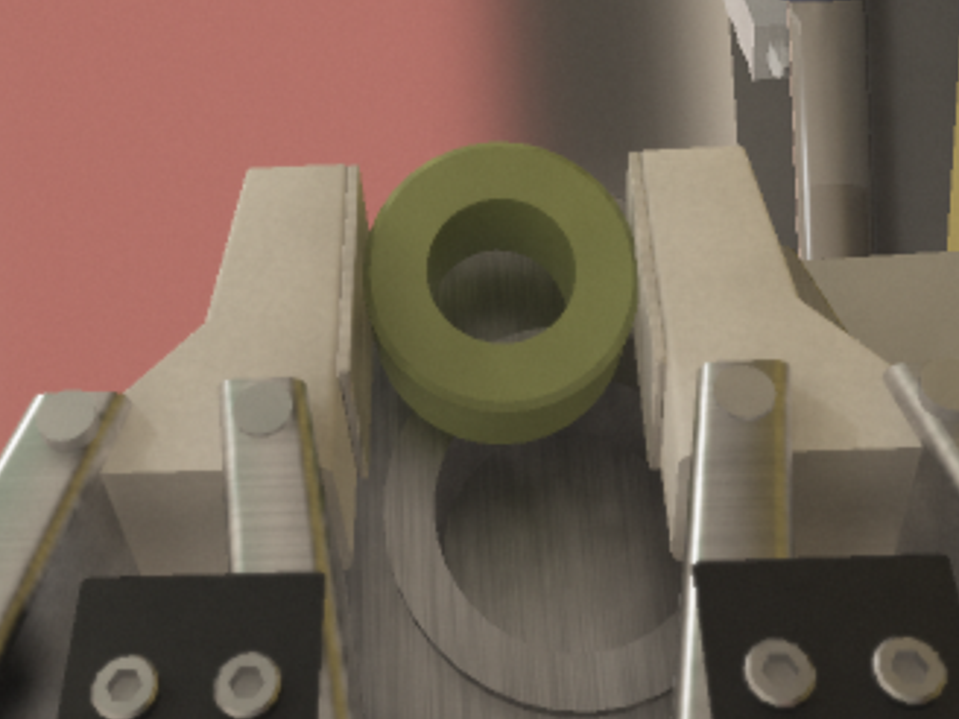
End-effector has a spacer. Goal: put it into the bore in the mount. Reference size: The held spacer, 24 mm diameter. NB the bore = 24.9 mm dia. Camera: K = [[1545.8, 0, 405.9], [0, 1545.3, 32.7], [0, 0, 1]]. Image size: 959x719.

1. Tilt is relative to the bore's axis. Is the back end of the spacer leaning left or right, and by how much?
Right, 2°

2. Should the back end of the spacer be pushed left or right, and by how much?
Left, 2°

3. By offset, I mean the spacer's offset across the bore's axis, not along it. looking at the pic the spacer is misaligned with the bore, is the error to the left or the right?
to the left

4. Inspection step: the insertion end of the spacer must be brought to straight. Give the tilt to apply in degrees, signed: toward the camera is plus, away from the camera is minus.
6°

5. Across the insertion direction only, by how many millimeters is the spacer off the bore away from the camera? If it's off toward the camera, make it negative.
+17.0 mm
